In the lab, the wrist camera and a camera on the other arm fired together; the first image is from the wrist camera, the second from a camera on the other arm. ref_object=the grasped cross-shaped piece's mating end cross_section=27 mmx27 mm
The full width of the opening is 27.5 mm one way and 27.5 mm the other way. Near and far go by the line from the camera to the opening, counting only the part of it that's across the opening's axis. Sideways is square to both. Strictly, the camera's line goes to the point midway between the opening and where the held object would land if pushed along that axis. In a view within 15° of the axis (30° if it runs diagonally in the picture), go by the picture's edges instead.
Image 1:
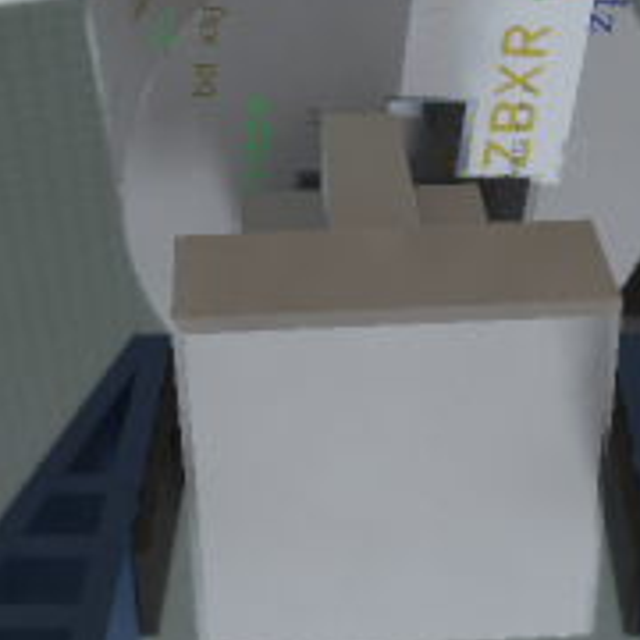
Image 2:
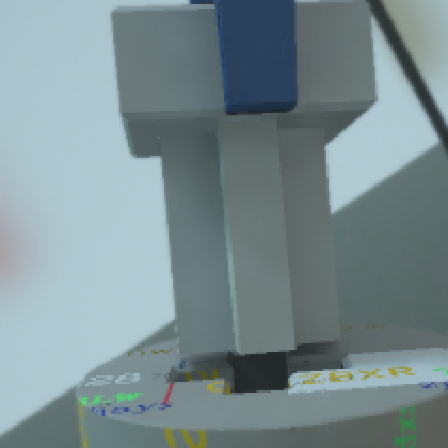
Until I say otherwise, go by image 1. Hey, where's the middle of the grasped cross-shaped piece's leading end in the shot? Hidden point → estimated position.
(360, 221)
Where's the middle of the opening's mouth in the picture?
(415, 213)
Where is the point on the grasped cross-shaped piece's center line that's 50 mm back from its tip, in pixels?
(397, 484)
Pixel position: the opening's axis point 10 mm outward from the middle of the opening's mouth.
(436, 255)
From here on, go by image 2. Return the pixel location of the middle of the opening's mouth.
(259, 367)
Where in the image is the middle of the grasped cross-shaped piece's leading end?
(258, 345)
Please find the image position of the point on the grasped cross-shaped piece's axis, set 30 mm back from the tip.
(243, 169)
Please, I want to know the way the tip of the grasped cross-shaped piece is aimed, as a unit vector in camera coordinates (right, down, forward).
[0.08, 1.00, 0.06]
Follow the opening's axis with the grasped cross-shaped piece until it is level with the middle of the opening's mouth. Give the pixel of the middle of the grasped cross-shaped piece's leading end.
(259, 357)
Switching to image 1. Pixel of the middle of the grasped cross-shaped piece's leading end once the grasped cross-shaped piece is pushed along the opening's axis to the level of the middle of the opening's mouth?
(356, 213)
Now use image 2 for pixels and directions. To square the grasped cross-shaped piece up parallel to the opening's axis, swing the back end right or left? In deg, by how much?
0°
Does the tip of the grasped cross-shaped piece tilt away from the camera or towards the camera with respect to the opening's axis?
Towards
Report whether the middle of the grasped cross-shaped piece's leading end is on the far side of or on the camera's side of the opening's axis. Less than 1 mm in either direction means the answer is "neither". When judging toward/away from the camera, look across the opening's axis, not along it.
Far side
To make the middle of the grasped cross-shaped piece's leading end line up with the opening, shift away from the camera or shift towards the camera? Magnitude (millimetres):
Towards, 7.1 mm
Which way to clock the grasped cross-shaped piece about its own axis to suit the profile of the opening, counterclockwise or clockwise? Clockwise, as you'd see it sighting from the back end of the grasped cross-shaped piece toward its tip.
Clockwise
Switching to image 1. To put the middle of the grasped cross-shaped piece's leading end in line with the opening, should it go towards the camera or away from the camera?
Away
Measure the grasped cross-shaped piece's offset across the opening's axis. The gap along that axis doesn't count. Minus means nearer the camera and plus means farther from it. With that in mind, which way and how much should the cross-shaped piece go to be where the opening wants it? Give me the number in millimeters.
+3.4 mm
